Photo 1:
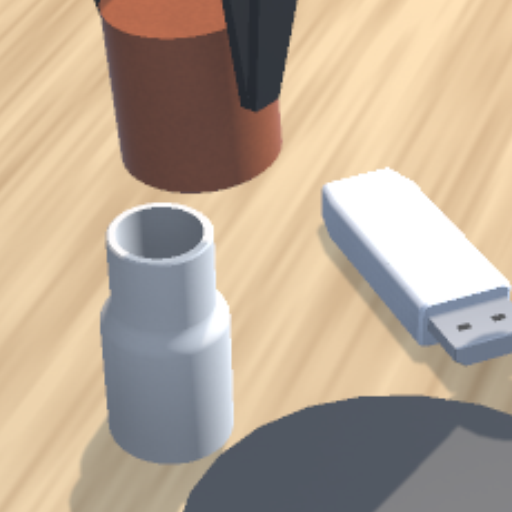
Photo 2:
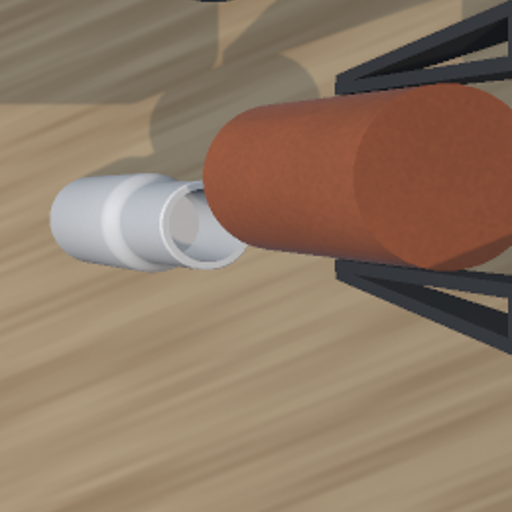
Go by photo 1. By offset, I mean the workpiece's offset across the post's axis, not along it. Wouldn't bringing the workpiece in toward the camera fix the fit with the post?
No

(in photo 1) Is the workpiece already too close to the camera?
Yes

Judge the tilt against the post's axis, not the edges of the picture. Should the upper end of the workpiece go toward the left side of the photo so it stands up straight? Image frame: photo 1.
No

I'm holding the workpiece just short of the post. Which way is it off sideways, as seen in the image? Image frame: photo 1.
Right.

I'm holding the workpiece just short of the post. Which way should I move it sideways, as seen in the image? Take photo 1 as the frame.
Left.
